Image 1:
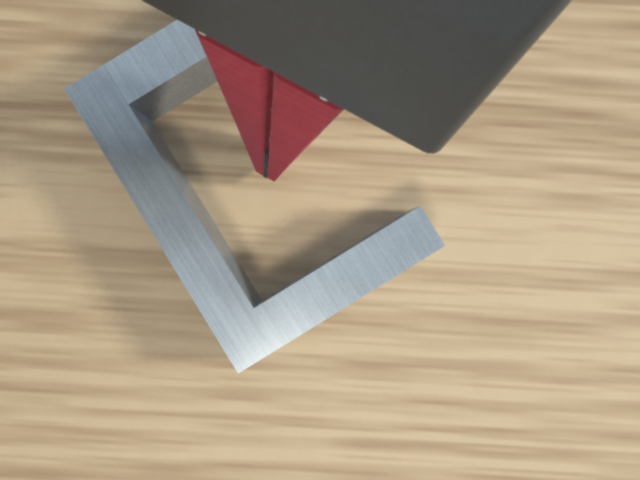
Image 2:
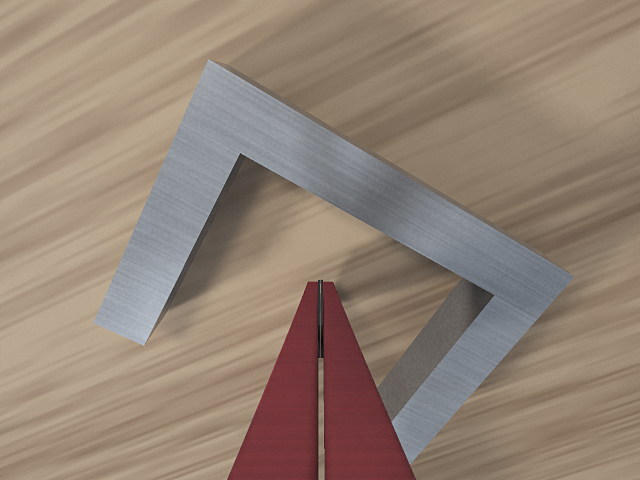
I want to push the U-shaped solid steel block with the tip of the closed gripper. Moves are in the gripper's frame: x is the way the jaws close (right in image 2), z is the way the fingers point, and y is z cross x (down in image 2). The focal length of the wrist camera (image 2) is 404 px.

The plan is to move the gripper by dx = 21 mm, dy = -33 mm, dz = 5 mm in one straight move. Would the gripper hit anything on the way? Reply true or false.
true

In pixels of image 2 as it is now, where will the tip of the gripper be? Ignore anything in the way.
[384, 215]

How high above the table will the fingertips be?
11 mm

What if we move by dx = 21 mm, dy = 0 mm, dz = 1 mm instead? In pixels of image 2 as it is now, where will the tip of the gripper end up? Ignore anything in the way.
[375, 294]
